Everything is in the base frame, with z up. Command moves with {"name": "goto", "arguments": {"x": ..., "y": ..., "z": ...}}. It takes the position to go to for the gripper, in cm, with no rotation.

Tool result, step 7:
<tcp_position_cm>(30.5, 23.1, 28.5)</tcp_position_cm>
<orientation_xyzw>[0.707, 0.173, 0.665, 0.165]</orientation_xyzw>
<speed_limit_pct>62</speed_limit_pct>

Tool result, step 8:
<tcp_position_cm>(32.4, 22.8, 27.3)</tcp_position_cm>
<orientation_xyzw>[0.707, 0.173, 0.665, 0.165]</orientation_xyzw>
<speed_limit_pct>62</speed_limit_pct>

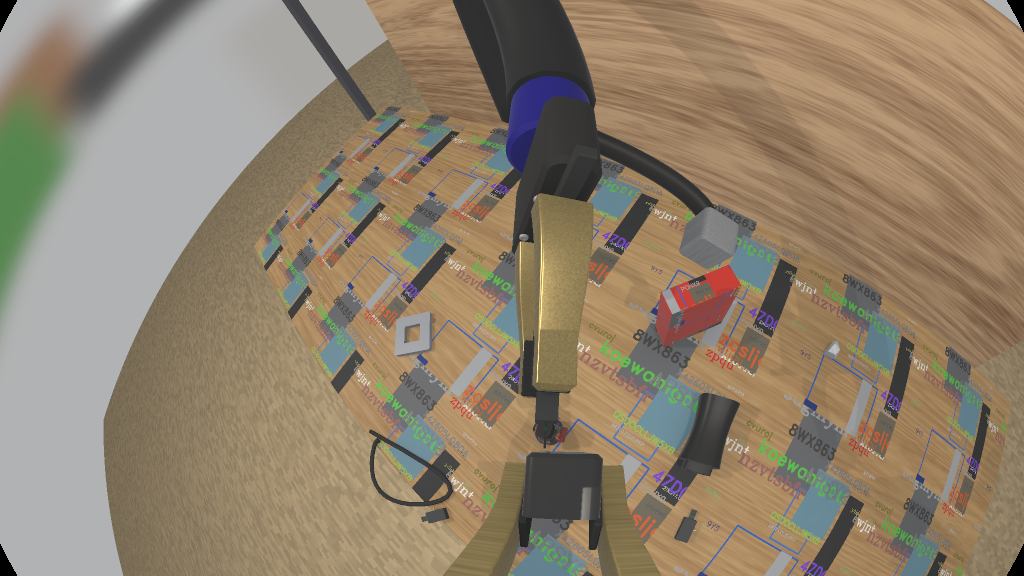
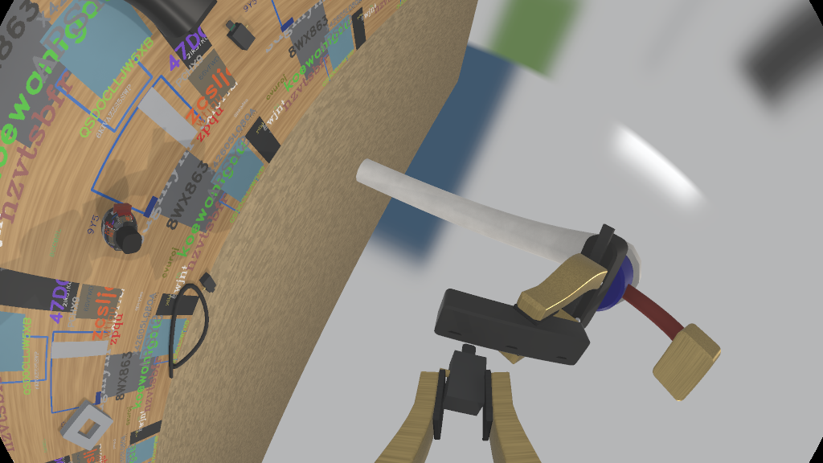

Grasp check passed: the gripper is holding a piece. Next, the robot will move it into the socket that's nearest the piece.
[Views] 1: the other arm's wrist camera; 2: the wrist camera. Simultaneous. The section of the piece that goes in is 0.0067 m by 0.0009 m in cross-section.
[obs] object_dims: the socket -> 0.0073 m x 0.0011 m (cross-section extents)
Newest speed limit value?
62%
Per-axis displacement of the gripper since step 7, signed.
(1.9, -0.3, -1.2)
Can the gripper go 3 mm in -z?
{"name": "goto", "arguments": {"x": 32.4, "y": 22.8, "z": 27.0}}
